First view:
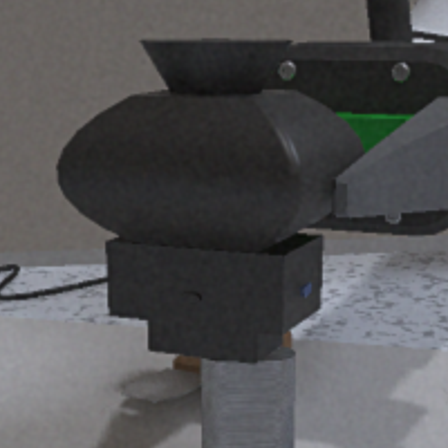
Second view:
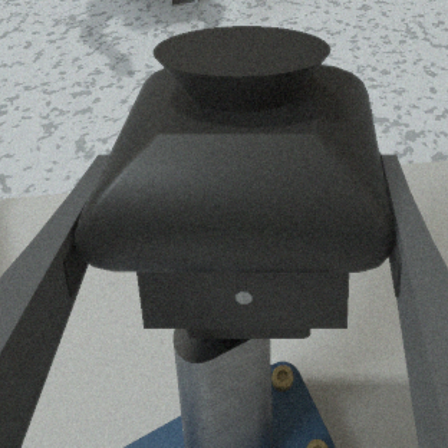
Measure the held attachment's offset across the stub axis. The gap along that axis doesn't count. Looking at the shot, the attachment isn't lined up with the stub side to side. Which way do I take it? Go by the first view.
Right

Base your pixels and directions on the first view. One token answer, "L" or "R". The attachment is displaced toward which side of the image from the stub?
L

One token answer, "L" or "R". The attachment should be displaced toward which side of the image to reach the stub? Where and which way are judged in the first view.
R

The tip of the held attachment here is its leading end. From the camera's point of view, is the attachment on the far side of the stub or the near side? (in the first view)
The near side
